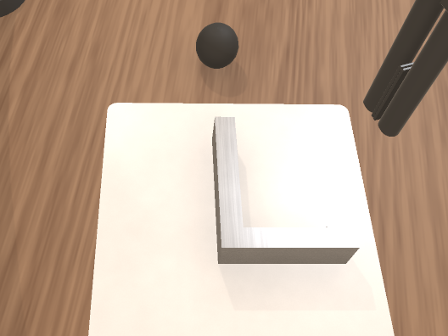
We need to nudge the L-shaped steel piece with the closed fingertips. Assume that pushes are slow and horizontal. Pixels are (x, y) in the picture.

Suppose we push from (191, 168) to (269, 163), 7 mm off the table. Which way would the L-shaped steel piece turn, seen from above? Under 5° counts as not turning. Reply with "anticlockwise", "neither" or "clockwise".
clockwise
